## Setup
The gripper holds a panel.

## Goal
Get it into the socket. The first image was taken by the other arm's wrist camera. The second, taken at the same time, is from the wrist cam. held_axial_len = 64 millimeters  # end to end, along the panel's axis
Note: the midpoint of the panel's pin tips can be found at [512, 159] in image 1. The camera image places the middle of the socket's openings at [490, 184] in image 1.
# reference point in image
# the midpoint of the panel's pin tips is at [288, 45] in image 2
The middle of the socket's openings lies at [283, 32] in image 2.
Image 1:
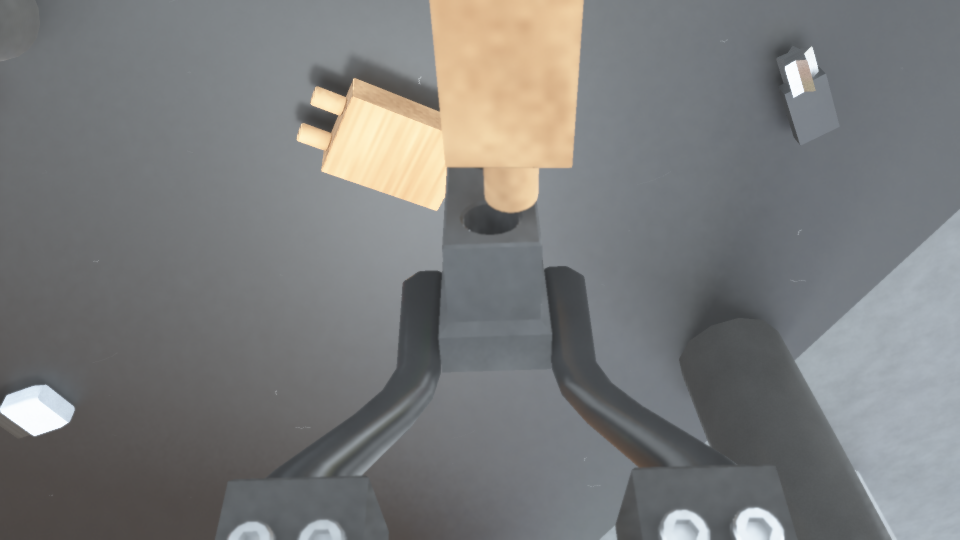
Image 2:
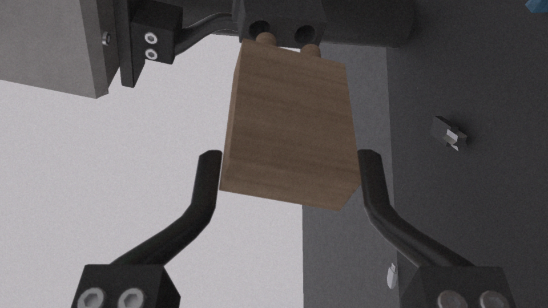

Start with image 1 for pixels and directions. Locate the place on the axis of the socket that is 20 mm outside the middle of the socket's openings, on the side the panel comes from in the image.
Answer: [485, 54]
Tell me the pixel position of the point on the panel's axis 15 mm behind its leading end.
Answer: [512, 70]
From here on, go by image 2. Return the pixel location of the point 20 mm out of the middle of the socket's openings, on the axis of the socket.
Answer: [291, 68]
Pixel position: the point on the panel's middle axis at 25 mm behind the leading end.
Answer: [288, 91]
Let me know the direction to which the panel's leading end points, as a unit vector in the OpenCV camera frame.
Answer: [0.02, -0.77, 0.64]
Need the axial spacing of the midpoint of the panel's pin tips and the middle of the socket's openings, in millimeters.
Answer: 3 mm
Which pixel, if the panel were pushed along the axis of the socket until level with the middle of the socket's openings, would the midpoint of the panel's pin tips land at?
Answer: [287, 41]
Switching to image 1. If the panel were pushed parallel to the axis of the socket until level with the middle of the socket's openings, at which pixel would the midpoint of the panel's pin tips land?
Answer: [513, 174]
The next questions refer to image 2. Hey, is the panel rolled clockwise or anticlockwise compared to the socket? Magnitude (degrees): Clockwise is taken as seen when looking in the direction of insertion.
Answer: clockwise, 4°
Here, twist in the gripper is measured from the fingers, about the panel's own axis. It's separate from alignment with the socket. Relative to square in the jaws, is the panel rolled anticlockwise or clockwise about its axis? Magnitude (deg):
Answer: clockwise, 18°
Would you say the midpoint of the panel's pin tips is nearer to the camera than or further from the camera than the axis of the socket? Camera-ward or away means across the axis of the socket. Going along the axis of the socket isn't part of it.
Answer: further
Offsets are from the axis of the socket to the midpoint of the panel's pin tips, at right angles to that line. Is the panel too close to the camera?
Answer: No.
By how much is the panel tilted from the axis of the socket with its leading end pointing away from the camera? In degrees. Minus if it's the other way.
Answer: +4
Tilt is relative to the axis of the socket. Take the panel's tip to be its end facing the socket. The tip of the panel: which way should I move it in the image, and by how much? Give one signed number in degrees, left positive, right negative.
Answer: 8°
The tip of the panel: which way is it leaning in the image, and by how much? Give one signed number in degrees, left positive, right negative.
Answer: -8°
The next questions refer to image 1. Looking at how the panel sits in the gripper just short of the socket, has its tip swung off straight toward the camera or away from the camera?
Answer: Its tip has swung 8° away from the camera.
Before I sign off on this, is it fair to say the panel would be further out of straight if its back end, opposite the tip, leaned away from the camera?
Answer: No
